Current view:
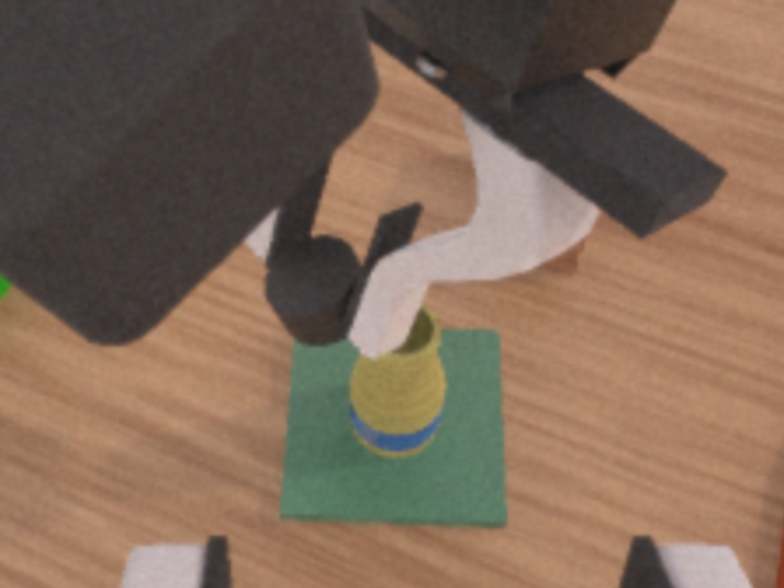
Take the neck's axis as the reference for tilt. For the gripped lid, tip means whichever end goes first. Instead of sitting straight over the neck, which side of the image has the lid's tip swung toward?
Right

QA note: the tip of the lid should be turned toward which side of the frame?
Left

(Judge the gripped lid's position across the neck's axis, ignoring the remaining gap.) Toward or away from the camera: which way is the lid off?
Away from the camera

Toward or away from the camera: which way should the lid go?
Toward the camera

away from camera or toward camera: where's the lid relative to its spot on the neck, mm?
away from camera, 2.6 mm

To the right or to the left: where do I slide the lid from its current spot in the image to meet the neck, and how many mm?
To the right, 16.1 mm
